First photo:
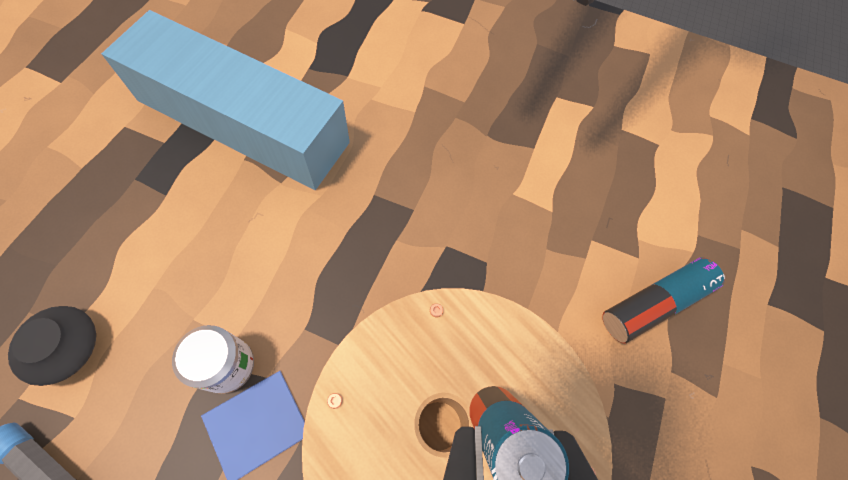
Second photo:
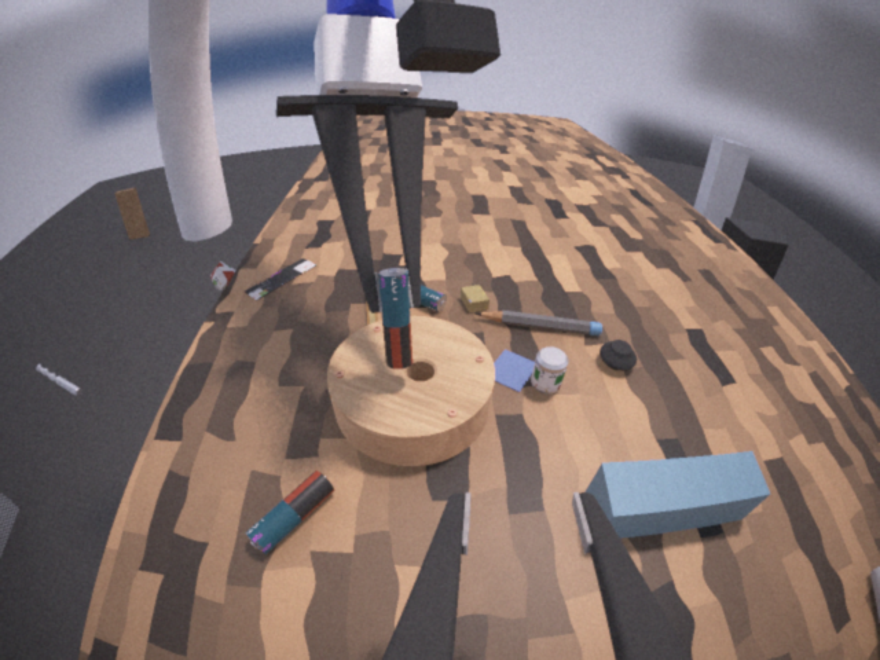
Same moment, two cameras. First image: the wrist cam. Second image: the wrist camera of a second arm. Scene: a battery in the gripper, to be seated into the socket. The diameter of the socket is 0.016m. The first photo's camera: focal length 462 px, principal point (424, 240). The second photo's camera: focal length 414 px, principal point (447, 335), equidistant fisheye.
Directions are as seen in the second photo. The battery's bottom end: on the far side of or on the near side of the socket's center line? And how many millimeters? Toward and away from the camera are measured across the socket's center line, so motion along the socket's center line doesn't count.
near side, 7.5 mm
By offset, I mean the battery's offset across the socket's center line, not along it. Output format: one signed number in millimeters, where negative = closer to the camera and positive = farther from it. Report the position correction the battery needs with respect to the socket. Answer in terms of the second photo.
7.5
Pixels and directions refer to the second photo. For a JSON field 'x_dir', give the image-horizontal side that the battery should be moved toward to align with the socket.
right
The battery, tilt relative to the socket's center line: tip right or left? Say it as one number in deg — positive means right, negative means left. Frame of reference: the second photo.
1
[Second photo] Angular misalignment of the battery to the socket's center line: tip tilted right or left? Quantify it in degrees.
right, 1°
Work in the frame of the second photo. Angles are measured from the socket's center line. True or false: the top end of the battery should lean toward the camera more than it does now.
True
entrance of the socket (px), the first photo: (444, 424)
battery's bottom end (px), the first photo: (493, 411)
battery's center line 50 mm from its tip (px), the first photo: (530, 467)
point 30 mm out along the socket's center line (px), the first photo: (456, 421)
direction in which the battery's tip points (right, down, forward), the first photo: [0.01, 0.16, 0.99]
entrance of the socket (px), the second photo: (420, 369)
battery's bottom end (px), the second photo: (399, 363)
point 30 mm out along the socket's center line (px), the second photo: (419, 328)
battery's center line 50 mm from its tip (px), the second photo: (393, 272)
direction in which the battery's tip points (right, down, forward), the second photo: [0.01, 0.90, 0.45]
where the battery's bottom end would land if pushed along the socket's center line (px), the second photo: (400, 380)
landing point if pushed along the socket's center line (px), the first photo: (485, 413)
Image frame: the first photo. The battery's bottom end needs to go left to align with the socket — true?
yes
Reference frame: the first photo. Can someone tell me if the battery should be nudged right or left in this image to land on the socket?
It should be nudged left.
